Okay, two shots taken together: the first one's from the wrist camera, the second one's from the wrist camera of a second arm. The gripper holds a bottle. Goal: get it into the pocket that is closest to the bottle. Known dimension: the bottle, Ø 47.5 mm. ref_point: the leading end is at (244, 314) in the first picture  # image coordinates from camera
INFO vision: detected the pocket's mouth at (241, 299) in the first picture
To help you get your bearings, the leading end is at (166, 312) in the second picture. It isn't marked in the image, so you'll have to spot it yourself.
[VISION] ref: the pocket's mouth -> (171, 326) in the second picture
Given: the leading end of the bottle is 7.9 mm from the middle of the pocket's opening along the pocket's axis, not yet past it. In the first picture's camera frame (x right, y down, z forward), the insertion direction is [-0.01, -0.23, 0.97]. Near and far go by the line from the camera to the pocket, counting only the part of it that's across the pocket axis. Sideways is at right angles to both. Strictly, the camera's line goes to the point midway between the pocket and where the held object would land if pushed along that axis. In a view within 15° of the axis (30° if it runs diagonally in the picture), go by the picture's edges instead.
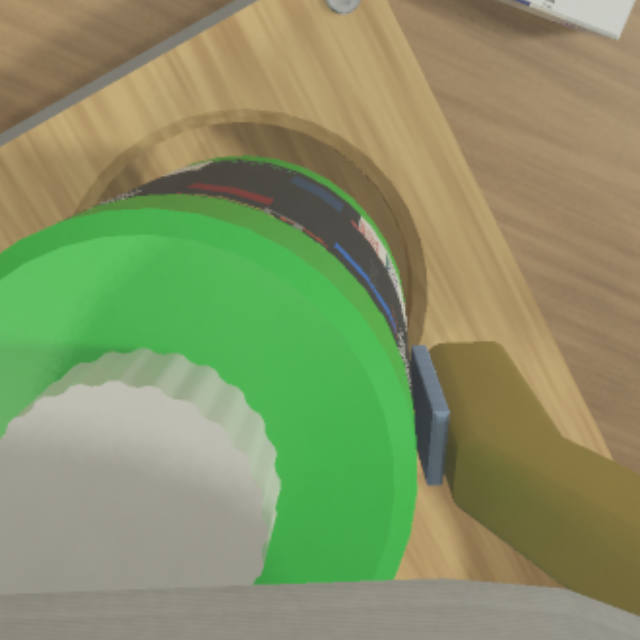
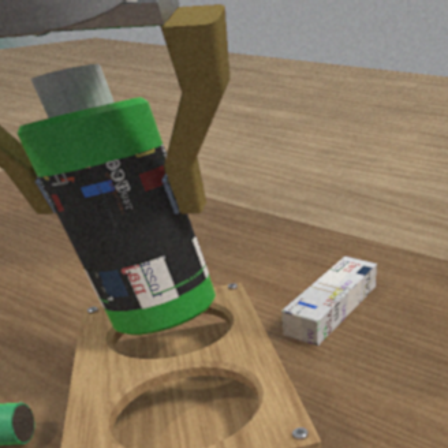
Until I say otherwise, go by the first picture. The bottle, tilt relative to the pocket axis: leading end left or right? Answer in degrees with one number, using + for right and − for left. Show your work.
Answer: Leading end at (244, 314)
50 mm back along its center line: (195, 396)
If it were straight, that would be at (266, 401)
The difference has a component of 70.9 px left
At about 8.99 px/mm, that's 70.9 / 8.99 = 7.9 mm
Its rear end leans asin(7.9 / 50) = 9° that way, so its leading end points right
Answer: +9
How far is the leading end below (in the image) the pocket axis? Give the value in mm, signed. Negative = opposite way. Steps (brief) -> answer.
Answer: Leading end at (244, 314), pocket at (241, 299)
Gap along the axis ≈ 7.9 mm
Pushed straight in, it lands at (241, 305)
Its miss has a component of 6.0 px down in the image
Scale that way ≈ 6.32 px/mm
Offset = 6.0 / 6.32 = 0.9 mm
Answer: +0.9
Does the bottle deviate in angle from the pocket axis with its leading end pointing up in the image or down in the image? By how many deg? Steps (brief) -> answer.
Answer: Leading end at (244, 314)
50 mm back along its center line: (195, 396)
If it were straight, that would be at (266, 401)
The difference has a component of 3.1 px up in the image
At about 8.7 px/mm, that's 3.1 / 8.7 = 0.4 mm
Its rear end leans asin(0.4 / 50) = 0° that way
Answer: 0°
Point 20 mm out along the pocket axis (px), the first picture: (248, 324)
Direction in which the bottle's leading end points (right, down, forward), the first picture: [0.14, -0.22, 0.96]
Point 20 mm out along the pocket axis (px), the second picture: (160, 286)
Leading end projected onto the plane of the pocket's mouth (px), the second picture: (170, 327)
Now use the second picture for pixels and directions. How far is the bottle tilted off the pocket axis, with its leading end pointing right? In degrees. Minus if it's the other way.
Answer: +8
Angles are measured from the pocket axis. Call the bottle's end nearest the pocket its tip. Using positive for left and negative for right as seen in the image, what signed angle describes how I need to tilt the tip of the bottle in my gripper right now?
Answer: 8°
